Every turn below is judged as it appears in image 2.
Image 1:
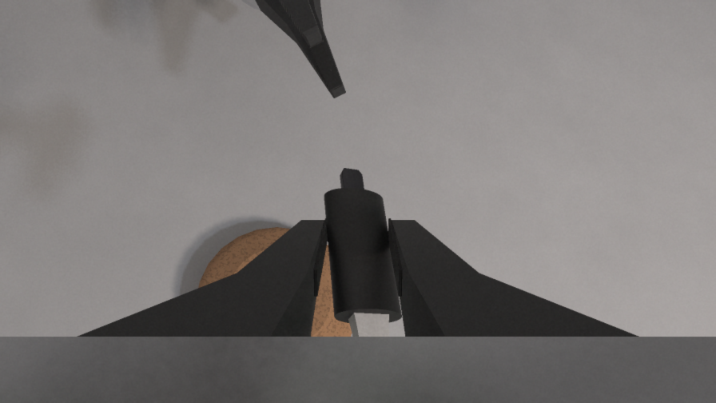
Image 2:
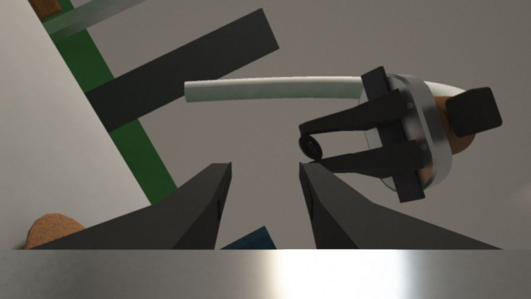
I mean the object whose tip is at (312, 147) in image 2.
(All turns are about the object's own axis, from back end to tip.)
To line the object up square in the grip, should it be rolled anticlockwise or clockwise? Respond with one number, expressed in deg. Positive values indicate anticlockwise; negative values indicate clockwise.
-21

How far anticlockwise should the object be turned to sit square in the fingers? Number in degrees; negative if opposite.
-21
